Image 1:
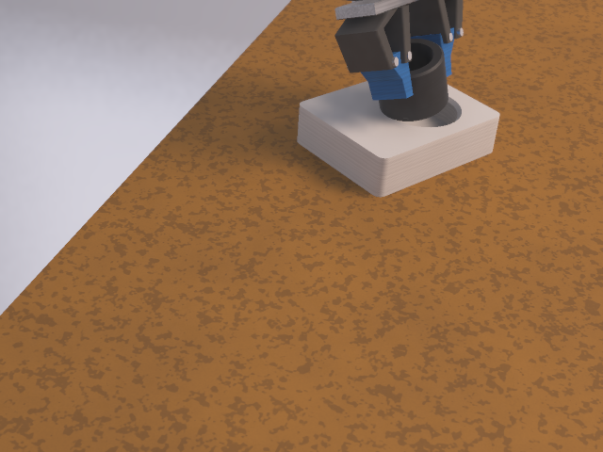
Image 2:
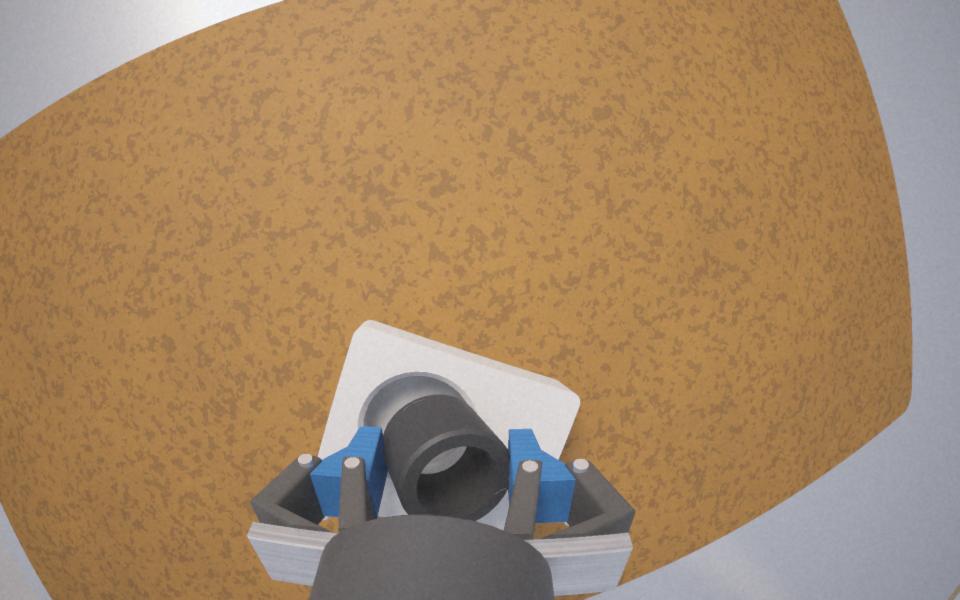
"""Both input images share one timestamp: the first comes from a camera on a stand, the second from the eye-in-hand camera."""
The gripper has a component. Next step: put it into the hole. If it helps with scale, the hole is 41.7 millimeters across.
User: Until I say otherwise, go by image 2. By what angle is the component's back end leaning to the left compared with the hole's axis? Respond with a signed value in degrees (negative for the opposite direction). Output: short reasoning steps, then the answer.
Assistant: Leading end at (433, 442)
20 mm back along its center line: (450, 470)
If it were straight, that would be at (435, 464)
The difference has a component of 14.0 px to the right
At about 3.1 px/mm, that's 14.0 / 3.1 = 4.5 mm
Its back end leans asin(4.5 / 20) = 13° that way, so its leading end points to the left
Final answer: -13
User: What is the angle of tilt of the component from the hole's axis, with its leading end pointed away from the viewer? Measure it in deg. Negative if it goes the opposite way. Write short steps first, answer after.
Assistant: Leading end at (433, 442)
20 mm back along its center line: (450, 470)
If it were straight, that would be at (435, 464)
The difference has a component of 8.5 px away from the viewer
At about 2.77 px/mm, that's 8.5 / 2.77 = 3.1 mm
Its back end leans asin(3.1 / 20) = 9° that way, so its leading end points toward the viewer
Final answer: -9
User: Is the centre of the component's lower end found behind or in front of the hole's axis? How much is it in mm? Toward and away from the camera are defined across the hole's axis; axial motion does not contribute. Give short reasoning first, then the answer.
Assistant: Image 2: leading end at (433, 442), hole at (418, 431)
Image 1: leading end at (413, 100), hole at (420, 107)
Let g be the gap along the axis, d the offset away from image 2's camera, and s the offset to the right in image 2
s ≈ 4.9 mm
In image 2 it looks 4.2 mm out along the axis: 0.34 g + 0.94 d - 0.04 s = 4.2
In image 1 it looks 3.0 mm out along the axis: 0.89 g + 0.15 d - 0.43 s = 3.0
Solving: g = 5.3 mm, d = 2.8 mm
Final answer: 2.8 mm behind
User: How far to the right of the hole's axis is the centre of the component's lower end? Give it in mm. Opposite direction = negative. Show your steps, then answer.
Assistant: Leading end at (433, 442), hole at (418, 431)
Gap along the axis ≈ 5.3 mm
Pushed straight in, it lands at (432, 437)
Its miss has a component of 13.3 px to the right
Scale that way ≈ 2.69 px/mm
Offset = 13.3 / 2.69 = 4.9 mm
Final answer: +4.9
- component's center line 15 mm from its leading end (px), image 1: (410, 77)
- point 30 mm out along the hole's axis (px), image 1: (428, 57)
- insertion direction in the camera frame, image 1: [-0.06, 0.82, 0.57]
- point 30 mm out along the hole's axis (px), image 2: (420, 463)
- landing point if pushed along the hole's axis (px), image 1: (412, 109)
